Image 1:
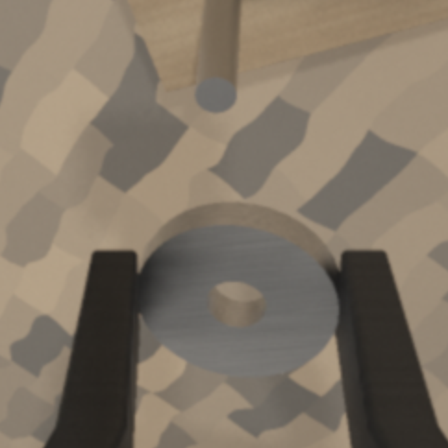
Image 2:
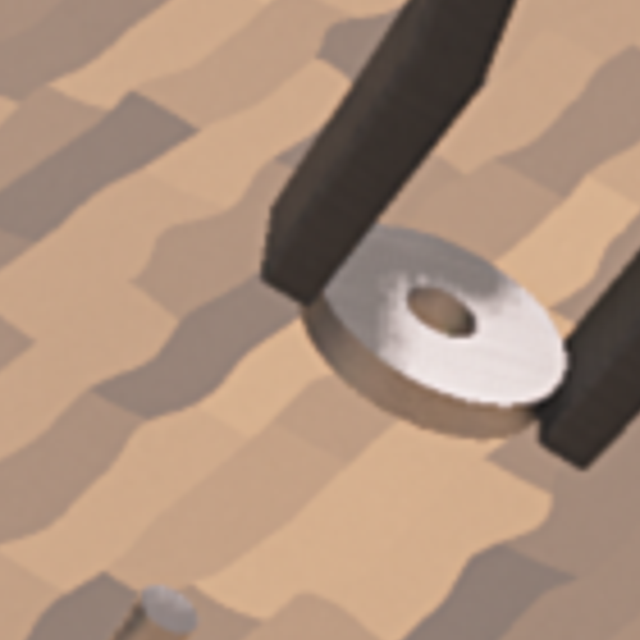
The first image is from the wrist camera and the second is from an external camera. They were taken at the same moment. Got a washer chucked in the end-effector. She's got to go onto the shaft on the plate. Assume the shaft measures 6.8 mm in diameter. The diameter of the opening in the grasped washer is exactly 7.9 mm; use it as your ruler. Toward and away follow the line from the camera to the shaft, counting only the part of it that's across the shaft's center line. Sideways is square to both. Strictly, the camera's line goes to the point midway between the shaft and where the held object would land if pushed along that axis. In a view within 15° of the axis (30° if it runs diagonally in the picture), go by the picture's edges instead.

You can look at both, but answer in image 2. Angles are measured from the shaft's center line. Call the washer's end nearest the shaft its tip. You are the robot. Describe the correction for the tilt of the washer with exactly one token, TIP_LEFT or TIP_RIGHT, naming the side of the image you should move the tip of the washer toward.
TIP_LEFT

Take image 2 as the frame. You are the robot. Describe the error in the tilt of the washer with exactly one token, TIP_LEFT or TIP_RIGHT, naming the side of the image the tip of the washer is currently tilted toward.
TIP_RIGHT

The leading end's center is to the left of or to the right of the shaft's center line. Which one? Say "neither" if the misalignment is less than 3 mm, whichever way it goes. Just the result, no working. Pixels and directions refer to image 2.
right

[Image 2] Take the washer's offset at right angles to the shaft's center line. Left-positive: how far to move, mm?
5.6 mm
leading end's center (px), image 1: [241, 279]
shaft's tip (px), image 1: [215, 95]
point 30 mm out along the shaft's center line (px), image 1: [206, 208]
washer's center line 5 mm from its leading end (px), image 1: [236, 304]
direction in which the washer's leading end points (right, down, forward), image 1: [0.16, -0.58, 0.80]
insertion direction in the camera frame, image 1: [0.06, -0.58, 0.81]
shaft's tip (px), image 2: [169, 609]
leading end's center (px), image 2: [420, 350]
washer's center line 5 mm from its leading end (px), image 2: [441, 312]
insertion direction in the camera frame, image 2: [-0.49, 0.74, 0.47]
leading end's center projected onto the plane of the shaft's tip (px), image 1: [247, 106]
